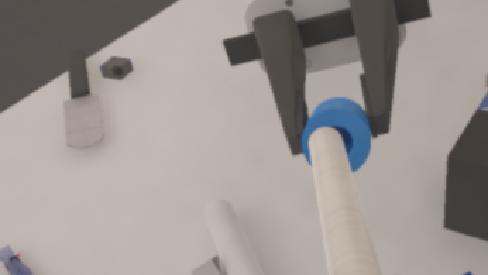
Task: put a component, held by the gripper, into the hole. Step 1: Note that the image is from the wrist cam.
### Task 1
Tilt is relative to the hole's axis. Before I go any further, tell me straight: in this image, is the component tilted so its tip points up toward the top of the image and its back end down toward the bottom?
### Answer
Yes
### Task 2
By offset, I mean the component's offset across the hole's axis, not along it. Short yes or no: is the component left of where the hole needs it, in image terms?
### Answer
Yes
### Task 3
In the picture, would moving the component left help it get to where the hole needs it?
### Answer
No
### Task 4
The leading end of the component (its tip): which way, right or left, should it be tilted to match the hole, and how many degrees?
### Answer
Right, 7.0°
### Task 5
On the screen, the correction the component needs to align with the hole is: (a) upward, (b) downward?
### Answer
(b) downward
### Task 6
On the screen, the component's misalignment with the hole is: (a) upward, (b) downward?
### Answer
(a) upward
